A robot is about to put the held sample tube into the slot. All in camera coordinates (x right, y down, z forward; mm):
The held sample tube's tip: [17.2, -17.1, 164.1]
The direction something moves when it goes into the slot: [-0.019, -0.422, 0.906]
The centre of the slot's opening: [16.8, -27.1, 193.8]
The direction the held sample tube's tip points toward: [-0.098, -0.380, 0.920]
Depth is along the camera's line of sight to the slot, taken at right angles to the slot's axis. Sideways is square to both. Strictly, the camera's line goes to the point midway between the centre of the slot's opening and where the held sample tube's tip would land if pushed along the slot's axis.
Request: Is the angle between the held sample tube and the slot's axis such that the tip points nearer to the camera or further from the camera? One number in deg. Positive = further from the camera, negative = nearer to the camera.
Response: 0.8
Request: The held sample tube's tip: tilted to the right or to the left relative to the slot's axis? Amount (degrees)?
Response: left, 5.2 deg
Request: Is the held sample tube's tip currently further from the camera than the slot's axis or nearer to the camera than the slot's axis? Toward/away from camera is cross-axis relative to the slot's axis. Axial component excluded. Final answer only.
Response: nearer
